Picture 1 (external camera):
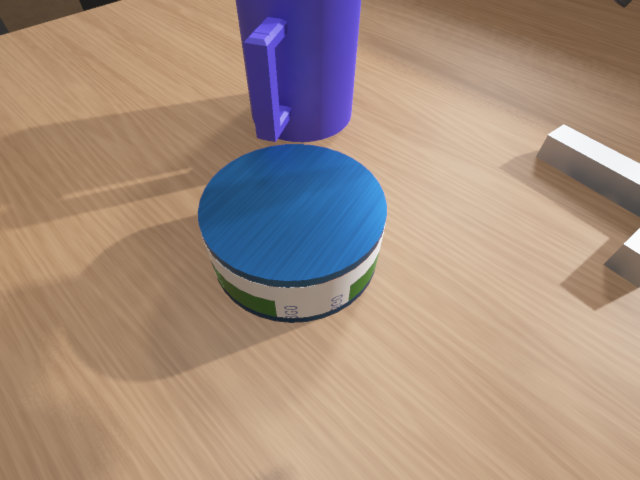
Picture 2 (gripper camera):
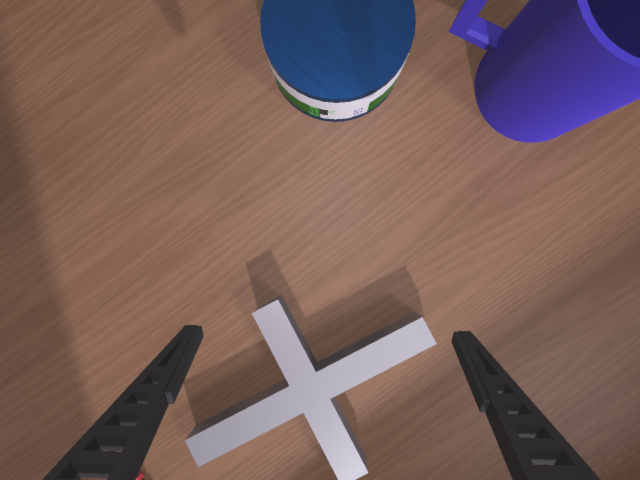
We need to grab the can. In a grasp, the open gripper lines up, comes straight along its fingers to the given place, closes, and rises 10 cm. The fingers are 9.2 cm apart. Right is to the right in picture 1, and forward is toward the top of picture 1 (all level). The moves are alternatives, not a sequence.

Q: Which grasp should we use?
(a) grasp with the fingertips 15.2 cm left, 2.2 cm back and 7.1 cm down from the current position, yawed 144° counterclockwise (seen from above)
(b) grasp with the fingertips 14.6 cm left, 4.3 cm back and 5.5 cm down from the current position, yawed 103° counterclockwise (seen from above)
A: (a)

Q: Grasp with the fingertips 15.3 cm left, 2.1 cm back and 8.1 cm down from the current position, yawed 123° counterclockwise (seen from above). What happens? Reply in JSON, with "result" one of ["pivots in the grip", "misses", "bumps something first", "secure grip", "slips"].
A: {"result": "secure grip"}

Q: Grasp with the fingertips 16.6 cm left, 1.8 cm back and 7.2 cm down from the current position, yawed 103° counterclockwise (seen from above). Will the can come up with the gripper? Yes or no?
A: No

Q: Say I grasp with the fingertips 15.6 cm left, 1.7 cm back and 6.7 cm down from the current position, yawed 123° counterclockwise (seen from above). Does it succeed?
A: Yes

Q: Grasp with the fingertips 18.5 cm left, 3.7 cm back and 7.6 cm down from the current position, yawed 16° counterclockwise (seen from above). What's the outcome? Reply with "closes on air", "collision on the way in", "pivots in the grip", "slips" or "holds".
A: slips

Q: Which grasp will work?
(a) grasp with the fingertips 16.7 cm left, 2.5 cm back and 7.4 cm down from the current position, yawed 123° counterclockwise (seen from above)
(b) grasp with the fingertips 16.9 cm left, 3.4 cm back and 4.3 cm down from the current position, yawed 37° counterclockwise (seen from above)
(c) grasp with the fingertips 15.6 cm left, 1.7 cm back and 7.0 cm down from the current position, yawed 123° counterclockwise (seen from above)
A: (c)

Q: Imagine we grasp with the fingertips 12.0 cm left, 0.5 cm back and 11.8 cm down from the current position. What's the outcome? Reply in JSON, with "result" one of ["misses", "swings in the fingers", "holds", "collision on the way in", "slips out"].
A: {"result": "collision on the way in"}

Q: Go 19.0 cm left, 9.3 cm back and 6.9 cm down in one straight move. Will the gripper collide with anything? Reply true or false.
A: true
